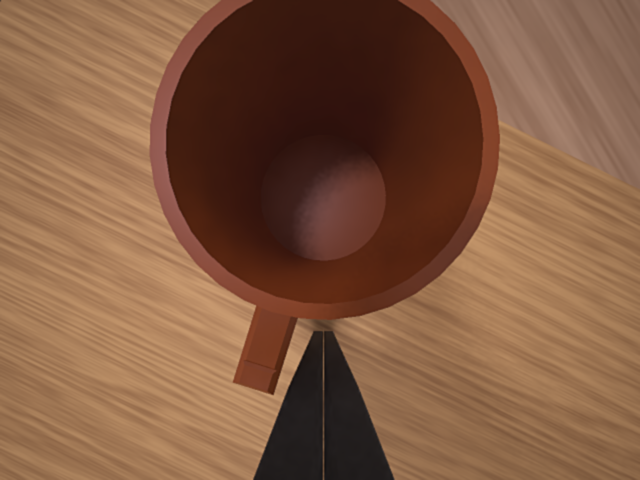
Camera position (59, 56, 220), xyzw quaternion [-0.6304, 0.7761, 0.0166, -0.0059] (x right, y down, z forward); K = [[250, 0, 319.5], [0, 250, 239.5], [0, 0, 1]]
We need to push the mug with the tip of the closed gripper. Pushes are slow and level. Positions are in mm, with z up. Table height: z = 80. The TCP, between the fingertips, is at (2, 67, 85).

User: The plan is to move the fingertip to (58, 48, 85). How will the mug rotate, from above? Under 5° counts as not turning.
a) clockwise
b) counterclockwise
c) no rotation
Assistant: b
